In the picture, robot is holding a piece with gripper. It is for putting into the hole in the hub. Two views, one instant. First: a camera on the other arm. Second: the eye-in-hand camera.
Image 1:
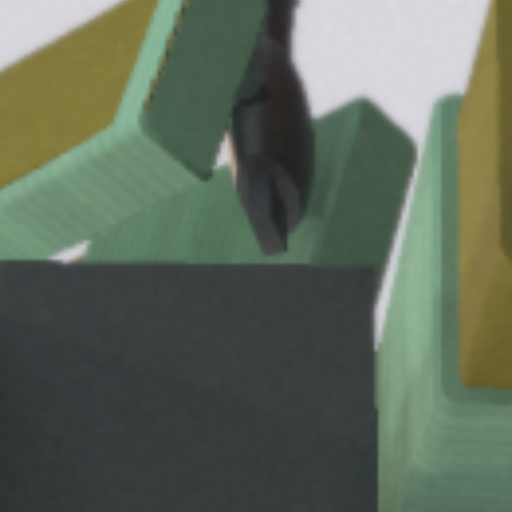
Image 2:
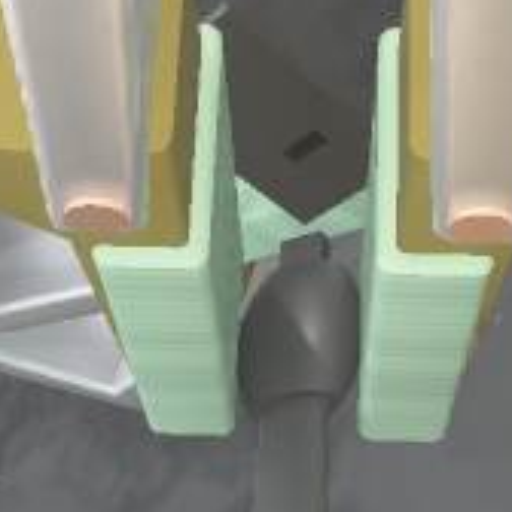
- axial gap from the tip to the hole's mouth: 14 mm
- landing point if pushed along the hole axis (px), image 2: (311, 152)
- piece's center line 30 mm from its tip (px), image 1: (275, 29)
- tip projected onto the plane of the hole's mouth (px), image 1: (262, 345)
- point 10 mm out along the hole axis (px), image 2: (301, 210)
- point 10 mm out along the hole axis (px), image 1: (252, 264)
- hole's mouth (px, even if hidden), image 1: (249, 346)
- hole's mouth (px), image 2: (305, 146)

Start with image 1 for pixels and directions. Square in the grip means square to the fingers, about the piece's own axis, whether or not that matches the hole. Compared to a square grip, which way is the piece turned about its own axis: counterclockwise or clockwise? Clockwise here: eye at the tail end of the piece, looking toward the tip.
counterclockwise

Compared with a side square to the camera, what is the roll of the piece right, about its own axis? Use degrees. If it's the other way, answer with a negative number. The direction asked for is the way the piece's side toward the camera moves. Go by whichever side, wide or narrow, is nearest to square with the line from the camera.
-20
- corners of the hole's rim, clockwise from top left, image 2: (281, 152), (315, 129), (329, 141), (295, 163)

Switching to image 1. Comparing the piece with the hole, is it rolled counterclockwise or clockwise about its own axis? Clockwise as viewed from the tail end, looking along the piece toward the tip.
clockwise

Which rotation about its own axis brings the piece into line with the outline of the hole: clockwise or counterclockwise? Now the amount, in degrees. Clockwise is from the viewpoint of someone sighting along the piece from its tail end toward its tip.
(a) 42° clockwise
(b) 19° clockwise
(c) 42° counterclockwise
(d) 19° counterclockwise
d
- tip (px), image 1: (266, 235)
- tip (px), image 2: (305, 241)

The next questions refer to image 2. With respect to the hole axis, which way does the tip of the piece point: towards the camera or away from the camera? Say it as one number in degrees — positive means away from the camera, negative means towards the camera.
0
